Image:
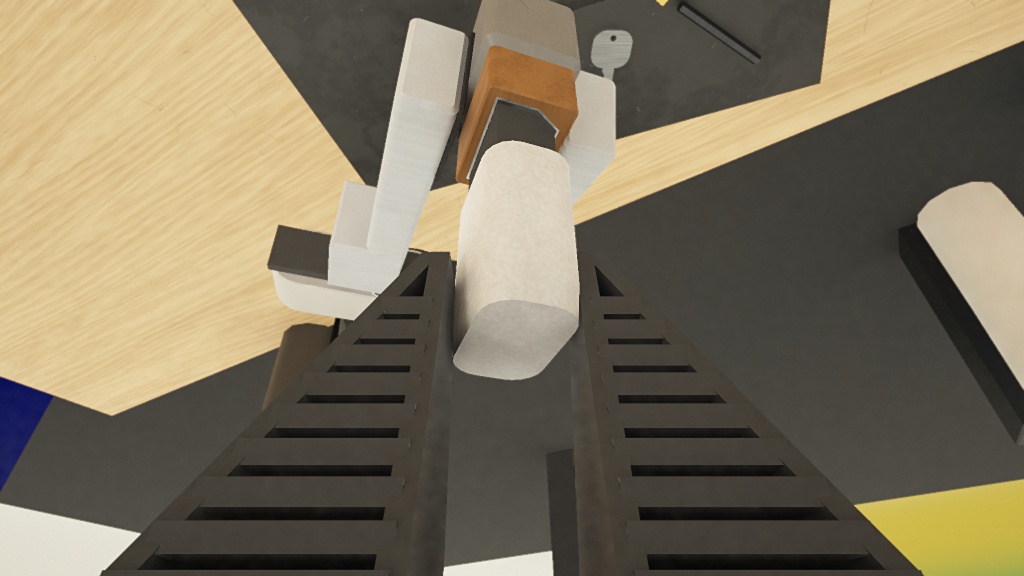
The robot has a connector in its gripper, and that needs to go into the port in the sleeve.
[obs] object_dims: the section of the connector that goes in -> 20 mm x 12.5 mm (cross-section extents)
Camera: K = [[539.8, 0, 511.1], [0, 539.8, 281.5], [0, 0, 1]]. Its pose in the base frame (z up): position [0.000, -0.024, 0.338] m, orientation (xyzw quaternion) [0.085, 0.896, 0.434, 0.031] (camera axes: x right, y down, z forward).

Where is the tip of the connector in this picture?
[512, 150]
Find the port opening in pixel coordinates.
[513, 149]
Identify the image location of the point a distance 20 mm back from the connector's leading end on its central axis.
[512, 225]
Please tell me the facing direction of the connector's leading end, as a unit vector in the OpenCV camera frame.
[0.00, -0.81, 0.59]
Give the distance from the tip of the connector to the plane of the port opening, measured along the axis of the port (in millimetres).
0.4
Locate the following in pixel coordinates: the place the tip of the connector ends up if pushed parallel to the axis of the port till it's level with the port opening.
[512, 149]
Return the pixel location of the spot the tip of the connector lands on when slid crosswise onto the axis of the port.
[513, 151]
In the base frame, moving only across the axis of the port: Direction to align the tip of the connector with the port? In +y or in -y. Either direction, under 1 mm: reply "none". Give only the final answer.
none
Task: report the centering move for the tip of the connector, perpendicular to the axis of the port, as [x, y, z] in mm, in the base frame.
[-0.2, 0.1, 0.0]
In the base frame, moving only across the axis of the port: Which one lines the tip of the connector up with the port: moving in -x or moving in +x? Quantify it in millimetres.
0.2 mm -x
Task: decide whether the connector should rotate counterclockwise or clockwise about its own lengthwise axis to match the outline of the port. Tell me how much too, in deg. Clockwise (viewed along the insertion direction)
0 deg
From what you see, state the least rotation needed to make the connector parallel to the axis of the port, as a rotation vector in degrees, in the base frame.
[0, 0, 0]
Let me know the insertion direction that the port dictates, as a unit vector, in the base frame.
[-0.03, -0.04, -1.00]
